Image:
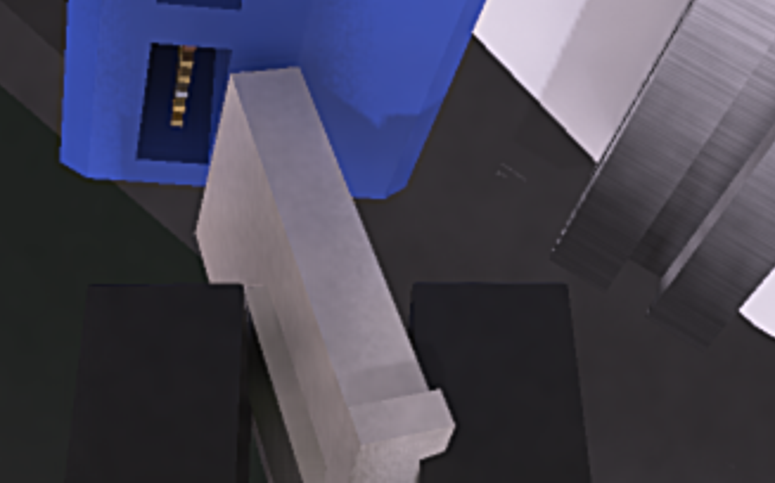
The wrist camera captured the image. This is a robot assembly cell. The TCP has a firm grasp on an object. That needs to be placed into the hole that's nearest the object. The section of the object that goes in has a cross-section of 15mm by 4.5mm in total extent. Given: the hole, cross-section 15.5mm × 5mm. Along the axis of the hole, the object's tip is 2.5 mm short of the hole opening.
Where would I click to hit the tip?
[244, 149]
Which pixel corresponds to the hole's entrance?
[181, 107]
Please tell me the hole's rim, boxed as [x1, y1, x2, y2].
[135, 42, 232, 164]
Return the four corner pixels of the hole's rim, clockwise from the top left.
[150, 42], [232, 49], [208, 164], [135, 159]
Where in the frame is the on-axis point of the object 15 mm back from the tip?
[313, 350]
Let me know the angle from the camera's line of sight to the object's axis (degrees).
52
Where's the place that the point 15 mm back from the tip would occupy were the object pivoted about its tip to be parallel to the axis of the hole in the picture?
[233, 386]
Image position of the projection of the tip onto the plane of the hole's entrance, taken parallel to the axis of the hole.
[246, 114]
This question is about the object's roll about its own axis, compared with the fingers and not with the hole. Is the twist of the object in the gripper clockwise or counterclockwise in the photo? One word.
clockwise
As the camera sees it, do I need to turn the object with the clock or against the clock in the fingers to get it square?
against
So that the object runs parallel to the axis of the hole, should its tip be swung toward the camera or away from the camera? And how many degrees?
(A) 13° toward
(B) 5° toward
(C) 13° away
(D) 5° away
A
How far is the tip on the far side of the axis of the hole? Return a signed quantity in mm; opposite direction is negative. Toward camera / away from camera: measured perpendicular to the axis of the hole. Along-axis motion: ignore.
0.6
